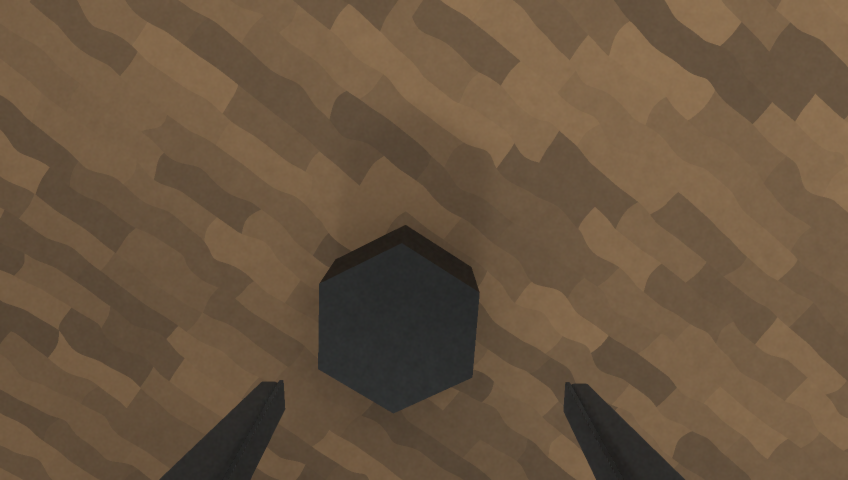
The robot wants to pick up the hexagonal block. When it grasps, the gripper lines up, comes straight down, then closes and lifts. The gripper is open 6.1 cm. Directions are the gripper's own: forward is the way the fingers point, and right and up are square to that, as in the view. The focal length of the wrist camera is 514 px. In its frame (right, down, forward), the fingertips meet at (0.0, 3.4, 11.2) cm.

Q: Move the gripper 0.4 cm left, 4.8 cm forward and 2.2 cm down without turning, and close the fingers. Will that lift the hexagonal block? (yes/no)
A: no

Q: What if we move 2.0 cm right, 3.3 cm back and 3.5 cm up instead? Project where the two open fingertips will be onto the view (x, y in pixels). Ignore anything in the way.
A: (353, 292) and (786, 295)

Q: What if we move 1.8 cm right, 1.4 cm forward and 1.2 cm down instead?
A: (375, 409) and (619, 411)

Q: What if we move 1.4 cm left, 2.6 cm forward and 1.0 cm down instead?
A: (259, 378) and (484, 380)

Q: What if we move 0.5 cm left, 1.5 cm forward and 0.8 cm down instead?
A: (283, 391) and (527, 393)

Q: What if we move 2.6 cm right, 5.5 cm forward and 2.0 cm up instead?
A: (411, 247) and (605, 248)
